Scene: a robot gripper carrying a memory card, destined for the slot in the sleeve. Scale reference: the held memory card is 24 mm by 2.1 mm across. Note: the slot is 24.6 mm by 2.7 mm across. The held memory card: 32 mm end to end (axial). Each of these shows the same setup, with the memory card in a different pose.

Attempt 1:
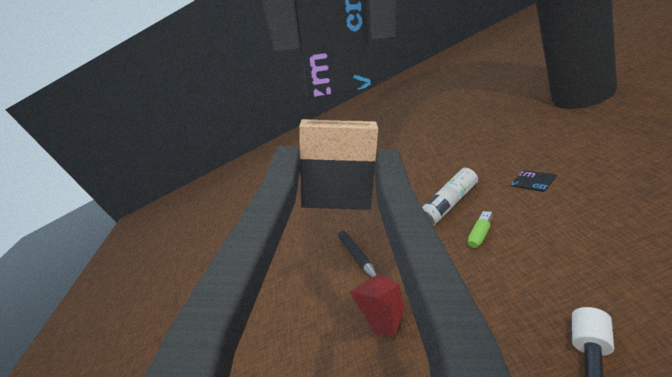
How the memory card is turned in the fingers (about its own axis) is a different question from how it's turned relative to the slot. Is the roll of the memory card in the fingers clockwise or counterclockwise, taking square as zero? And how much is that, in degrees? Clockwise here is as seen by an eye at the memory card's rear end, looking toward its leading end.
Counterclockwise, 8°
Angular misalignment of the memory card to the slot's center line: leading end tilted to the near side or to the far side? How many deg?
Near side, 3°
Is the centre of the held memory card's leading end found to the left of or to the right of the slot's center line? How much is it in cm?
Left, 0.02 cm
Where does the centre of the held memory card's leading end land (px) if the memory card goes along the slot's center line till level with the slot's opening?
[338, 125]

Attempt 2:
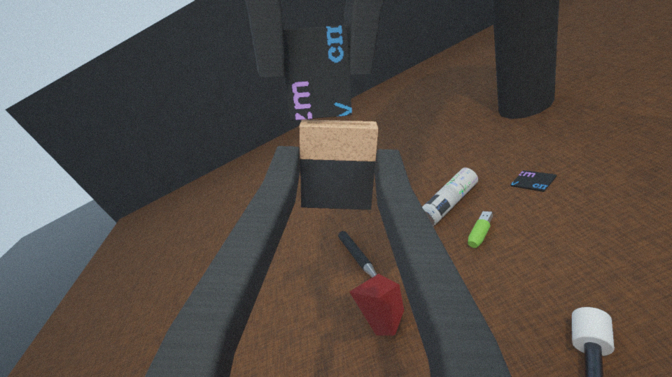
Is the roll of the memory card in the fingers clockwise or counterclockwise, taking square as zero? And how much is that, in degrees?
Clockwise, 11°
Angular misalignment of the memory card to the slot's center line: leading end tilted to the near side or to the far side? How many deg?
Near side, 8°
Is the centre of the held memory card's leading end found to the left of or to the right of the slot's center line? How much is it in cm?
Left, 0.70 cm
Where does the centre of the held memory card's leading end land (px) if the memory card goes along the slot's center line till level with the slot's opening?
[321, 121]

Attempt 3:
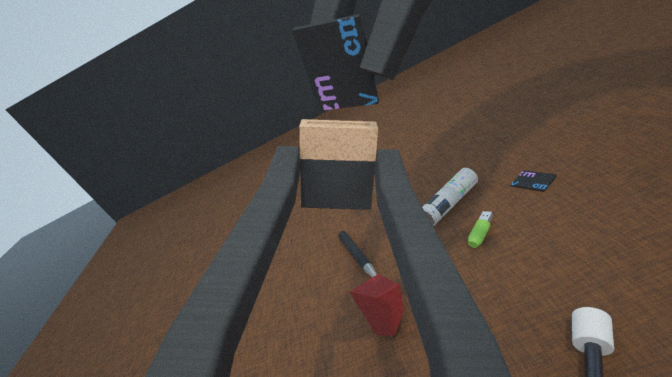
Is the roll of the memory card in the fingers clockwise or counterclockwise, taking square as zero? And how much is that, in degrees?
Counterclockwise, 25°
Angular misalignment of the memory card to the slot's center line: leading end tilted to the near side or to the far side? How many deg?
Far side, 13°
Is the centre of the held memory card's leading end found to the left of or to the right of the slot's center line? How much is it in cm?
Right, 0.35 cm
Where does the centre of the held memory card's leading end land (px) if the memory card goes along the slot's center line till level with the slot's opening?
[347, 121]

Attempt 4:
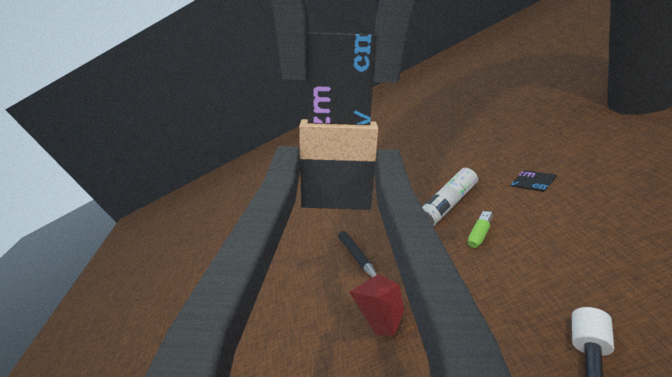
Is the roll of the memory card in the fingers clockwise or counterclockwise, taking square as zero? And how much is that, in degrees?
0°
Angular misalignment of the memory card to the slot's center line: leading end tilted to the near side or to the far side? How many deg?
0°
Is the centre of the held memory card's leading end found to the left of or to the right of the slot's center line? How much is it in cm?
0.00 cm
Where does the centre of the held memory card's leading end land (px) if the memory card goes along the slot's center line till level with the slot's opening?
[338, 123]
